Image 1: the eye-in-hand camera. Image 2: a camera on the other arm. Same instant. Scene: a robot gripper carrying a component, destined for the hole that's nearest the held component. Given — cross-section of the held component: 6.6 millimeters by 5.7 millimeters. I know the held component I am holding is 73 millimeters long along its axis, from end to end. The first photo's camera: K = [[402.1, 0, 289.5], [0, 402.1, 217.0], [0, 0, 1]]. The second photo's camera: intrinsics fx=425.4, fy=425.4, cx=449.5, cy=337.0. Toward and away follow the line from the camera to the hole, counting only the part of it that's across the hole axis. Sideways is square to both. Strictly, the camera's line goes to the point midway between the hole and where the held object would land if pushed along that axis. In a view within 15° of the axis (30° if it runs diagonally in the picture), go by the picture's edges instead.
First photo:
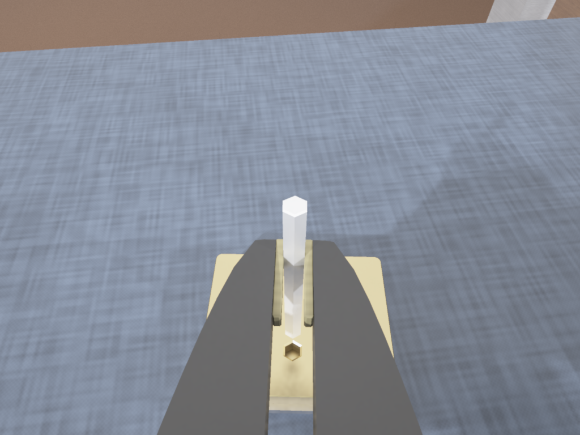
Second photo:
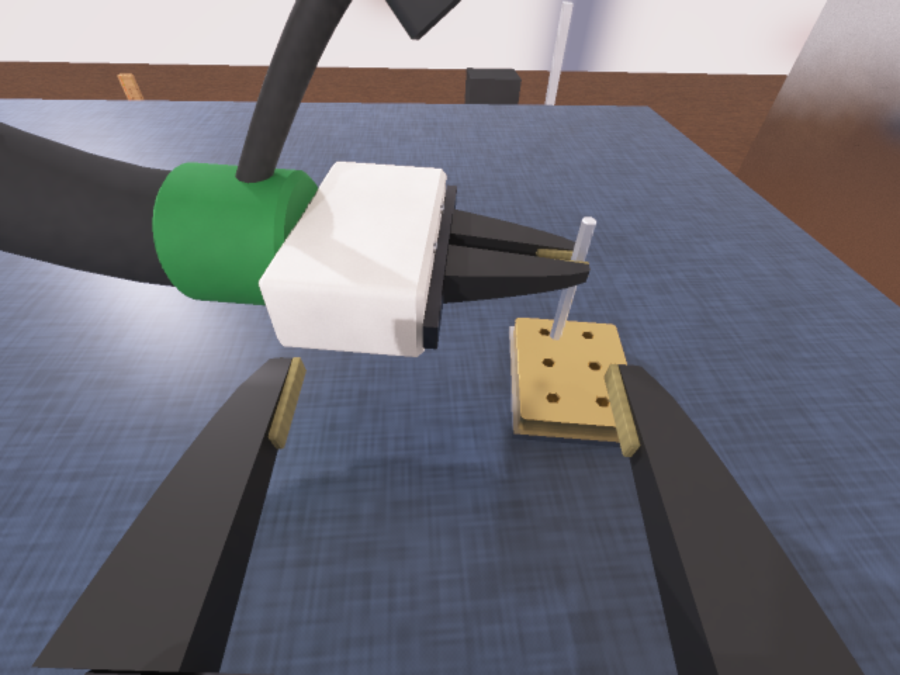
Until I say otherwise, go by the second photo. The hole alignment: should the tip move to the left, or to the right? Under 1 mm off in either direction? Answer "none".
none
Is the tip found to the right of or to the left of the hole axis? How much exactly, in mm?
0 mm
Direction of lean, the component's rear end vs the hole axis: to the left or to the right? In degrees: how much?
0°
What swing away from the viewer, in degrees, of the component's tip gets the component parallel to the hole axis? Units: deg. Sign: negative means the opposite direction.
0
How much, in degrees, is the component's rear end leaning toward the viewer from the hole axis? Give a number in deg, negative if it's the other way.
0
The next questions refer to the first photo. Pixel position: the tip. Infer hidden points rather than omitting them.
[292, 330]
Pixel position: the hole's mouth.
[292, 350]
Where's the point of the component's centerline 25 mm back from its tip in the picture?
[293, 299]
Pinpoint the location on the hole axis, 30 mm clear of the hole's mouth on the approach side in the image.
[293, 319]
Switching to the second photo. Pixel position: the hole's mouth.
[548, 361]
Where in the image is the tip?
[555, 336]
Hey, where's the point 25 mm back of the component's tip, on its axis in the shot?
[565, 302]
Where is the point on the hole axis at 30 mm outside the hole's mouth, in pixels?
[559, 325]
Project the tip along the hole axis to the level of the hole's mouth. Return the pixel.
[548, 361]
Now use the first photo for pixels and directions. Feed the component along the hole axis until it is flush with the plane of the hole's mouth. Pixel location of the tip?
[292, 351]
